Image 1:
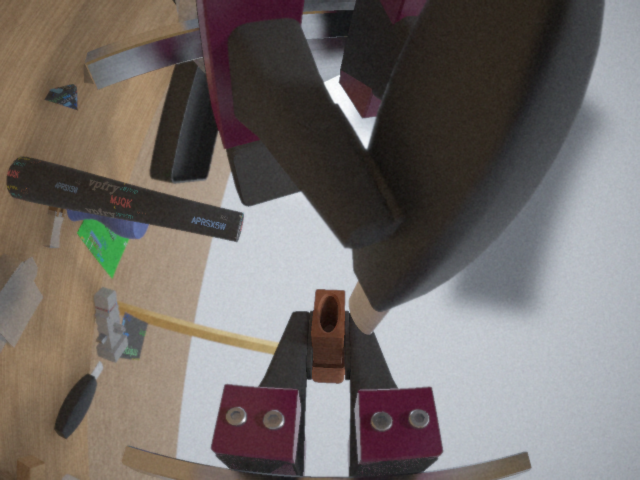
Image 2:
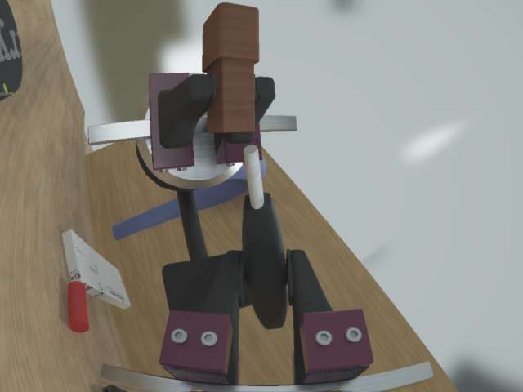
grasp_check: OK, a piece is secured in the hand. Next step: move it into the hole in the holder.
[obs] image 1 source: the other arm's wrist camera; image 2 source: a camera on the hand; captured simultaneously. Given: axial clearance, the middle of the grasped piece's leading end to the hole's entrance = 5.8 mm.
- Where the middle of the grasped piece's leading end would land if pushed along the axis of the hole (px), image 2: [250, 131]

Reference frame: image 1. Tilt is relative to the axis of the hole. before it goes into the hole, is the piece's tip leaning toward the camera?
no

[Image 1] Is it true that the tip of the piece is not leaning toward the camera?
Yes

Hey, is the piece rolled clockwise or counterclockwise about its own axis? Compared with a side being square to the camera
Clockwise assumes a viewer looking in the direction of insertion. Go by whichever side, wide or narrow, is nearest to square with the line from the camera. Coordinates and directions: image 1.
Clockwise
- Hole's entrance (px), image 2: [229, 132]
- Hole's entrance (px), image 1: [329, 312]
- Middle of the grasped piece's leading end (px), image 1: [359, 316]

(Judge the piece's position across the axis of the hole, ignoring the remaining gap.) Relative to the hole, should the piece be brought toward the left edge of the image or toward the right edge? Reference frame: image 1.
It should be brought toward the left edge.

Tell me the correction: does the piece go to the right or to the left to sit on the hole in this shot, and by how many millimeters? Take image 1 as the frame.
To the left, 8.9 millimeters
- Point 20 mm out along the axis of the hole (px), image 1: [328, 270]

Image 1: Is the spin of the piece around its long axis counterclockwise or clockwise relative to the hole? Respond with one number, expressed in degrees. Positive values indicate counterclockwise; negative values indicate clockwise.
27
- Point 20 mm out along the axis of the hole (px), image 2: [231, 196]
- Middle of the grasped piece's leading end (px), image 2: [250, 149]

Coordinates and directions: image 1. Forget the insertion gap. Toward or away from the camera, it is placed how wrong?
Too much toward the camera
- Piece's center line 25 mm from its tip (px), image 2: [259, 214]
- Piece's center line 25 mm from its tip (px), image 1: [388, 269]

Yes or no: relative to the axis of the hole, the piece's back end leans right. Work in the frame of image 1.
Yes
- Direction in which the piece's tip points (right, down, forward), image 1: [-0.14, 0.59, 0.80]
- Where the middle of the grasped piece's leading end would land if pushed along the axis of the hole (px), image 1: [358, 326]

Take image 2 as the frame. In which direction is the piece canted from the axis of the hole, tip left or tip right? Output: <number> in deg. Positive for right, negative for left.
-7

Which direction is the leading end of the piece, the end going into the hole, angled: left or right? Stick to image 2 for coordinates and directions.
left
